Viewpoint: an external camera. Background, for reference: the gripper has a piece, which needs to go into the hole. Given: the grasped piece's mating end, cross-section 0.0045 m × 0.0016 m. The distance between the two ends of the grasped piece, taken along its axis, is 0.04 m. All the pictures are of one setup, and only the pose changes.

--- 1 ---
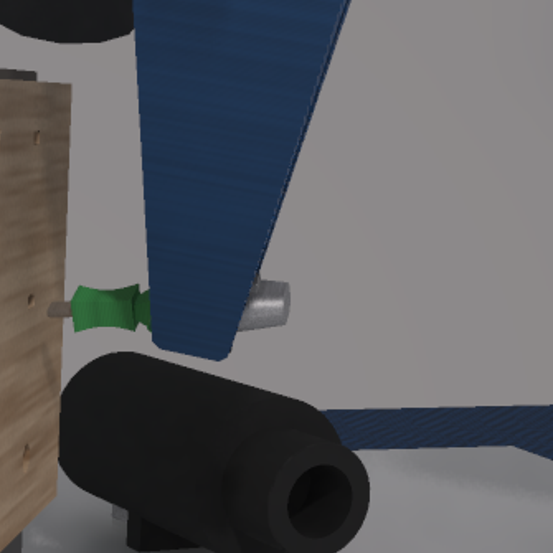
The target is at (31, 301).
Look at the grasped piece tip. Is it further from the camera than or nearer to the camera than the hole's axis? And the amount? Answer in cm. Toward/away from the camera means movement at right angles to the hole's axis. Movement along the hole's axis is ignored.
0.18 cm further

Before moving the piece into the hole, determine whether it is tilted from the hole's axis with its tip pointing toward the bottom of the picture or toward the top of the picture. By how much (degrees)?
4.3° down

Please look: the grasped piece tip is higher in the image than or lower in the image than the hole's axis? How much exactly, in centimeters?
0.12 cm lower

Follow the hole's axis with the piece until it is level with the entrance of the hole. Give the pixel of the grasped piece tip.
(33, 308)

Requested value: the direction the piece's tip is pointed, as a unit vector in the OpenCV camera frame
[-0.94, -0.01, 0.34]

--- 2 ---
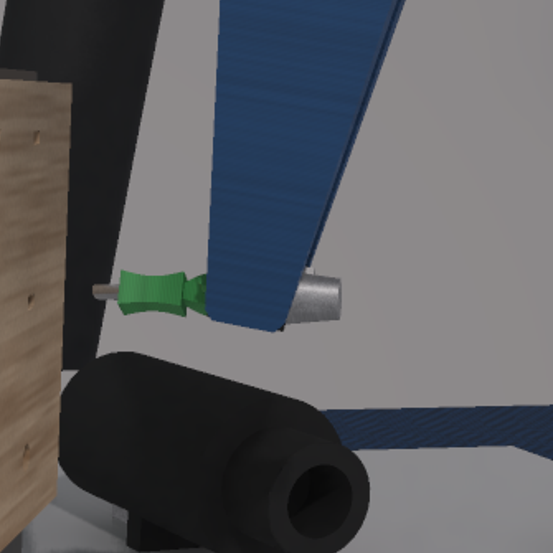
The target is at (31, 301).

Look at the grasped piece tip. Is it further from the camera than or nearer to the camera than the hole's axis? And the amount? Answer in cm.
0.28 cm nearer

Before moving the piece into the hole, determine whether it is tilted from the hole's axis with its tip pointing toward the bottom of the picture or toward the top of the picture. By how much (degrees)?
1.1° down

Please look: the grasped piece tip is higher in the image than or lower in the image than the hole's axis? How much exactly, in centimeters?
0.21 cm higher

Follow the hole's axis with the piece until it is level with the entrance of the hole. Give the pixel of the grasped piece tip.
(28, 288)

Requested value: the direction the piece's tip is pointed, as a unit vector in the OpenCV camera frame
[-0.95, -0.06, 0.30]

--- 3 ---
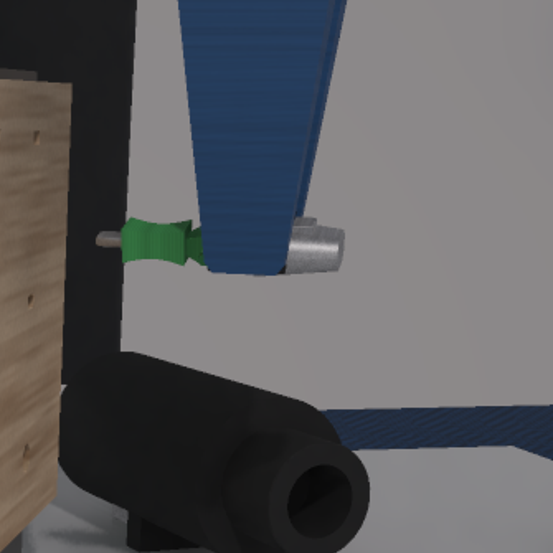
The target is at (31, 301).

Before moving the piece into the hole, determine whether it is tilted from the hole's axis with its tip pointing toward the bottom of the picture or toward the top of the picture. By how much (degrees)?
0.5° up

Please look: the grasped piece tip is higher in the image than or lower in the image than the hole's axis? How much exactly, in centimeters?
1.12 cm higher

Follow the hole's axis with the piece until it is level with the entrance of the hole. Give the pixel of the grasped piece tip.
(36, 235)

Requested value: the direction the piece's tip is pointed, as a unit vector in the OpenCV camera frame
[-0.94, -0.10, 0.33]

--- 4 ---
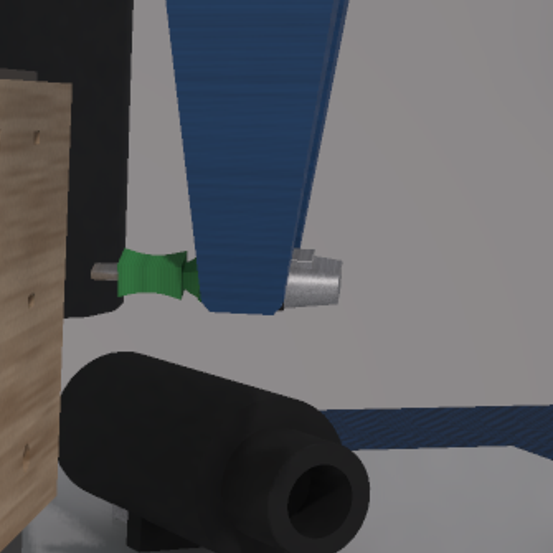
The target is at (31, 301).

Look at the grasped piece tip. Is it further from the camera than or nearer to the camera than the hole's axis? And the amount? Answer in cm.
0.37 cm nearer

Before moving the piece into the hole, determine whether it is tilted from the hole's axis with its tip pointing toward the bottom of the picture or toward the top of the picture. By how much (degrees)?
0.0°

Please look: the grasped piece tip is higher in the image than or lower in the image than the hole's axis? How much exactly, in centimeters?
0.56 cm higher

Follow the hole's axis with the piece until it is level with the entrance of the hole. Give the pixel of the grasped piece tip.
(28, 268)

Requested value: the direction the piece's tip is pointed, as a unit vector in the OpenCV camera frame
[-0.96, -0.08, 0.28]

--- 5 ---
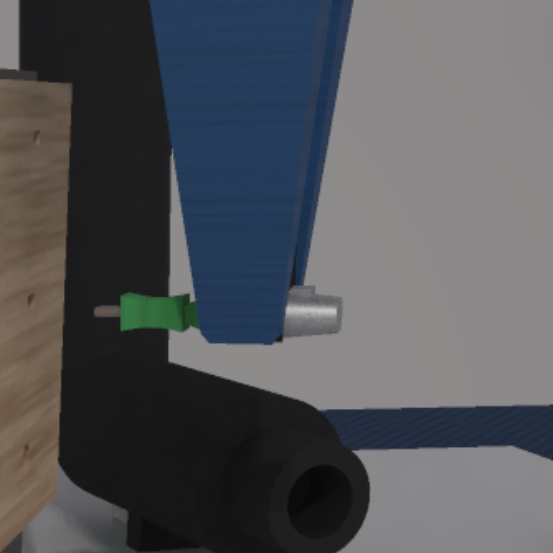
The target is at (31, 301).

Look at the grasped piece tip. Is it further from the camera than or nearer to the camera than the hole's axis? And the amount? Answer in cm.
0.01 cm further

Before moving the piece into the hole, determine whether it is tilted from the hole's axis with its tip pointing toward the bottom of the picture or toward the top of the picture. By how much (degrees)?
2.0° down

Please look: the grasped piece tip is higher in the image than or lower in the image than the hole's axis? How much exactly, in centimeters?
0.11 cm lower

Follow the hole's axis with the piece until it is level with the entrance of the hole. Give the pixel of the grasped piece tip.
(31, 307)

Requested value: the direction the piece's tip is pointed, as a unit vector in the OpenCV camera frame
[-0.94, -0.05, 0.33]
